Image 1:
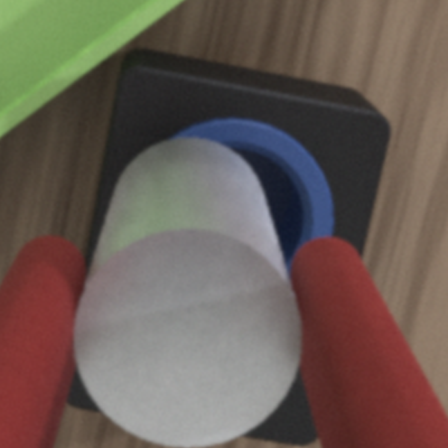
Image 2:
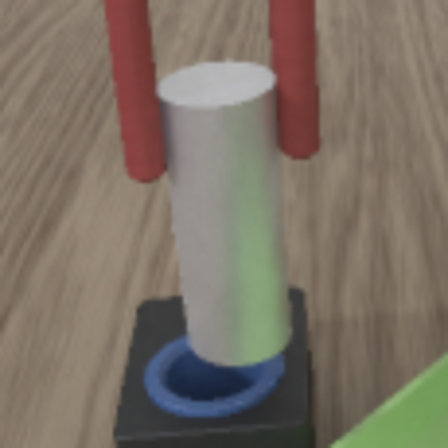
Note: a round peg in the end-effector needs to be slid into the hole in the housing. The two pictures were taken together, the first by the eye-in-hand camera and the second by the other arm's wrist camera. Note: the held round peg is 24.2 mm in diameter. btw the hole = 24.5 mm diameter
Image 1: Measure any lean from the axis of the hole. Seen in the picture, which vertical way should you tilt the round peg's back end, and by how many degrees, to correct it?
Down, 2°

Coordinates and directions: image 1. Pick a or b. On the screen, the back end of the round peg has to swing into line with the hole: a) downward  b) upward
a

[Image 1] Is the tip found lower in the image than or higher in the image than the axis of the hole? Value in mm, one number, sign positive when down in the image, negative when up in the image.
-4.1

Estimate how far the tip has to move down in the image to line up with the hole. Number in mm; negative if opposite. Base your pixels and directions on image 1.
4.1
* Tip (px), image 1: x=188, y=214
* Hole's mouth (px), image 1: x=230, y=222
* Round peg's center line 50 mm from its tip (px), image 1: x=188, y=303
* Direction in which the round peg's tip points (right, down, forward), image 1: [0.00, -0.19, 0.98]
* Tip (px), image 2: x=240, y=334
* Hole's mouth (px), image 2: x=213, y=366
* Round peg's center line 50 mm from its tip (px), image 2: x=221, y=143
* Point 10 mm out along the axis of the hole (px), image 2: x=207, y=332
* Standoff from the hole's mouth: 10.5 mm
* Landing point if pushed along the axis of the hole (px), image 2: x=245, y=370
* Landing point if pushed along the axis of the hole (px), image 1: x=187, y=198

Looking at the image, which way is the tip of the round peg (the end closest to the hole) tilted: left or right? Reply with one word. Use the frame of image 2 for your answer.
left

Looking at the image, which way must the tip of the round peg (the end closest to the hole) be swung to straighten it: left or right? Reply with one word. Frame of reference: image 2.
right
